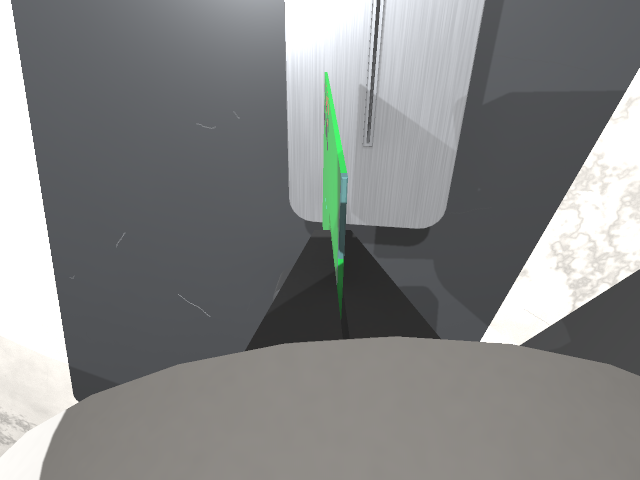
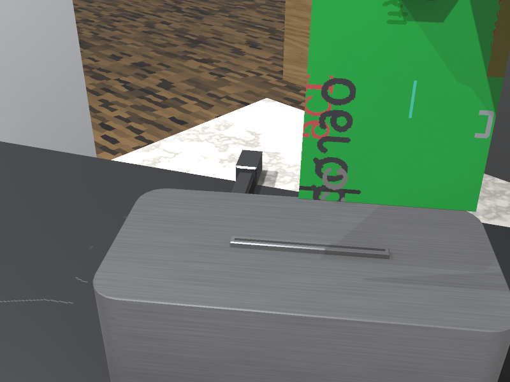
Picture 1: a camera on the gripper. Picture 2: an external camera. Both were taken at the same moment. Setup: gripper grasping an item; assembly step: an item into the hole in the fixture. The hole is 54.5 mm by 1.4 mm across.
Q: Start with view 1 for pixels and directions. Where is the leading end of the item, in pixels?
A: [324, 153]
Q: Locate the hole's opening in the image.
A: [373, 73]
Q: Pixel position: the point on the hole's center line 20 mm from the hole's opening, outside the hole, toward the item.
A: [373, 82]
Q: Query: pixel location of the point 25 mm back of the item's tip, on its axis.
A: [326, 181]
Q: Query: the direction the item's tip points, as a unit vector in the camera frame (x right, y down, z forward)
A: [0.00, -0.50, 0.86]
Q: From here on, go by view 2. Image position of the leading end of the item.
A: [385, 204]
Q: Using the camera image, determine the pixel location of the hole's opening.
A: [308, 244]
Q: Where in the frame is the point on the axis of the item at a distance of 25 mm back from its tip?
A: [396, 127]
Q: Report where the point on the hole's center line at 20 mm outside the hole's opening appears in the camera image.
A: [312, 197]
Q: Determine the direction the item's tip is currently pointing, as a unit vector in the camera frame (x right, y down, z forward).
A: [-0.03, 0.92, 0.40]
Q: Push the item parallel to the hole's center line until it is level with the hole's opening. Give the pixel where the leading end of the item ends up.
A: [375, 276]
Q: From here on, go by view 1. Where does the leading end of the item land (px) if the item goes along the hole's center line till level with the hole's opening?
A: [331, 131]
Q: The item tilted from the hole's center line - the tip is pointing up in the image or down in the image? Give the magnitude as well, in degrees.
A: 1° up
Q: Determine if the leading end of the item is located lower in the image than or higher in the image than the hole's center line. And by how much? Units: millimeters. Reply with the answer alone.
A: 23 mm lower
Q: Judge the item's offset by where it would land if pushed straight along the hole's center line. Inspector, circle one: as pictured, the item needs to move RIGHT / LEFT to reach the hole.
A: Right
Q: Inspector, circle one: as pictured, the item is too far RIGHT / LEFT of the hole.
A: Left
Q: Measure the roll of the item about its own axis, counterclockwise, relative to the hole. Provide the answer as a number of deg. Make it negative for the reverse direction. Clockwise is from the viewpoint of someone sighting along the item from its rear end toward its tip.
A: 0
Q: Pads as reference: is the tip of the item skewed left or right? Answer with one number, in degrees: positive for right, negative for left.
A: 0
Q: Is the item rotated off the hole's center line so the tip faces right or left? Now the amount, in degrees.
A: 8° left
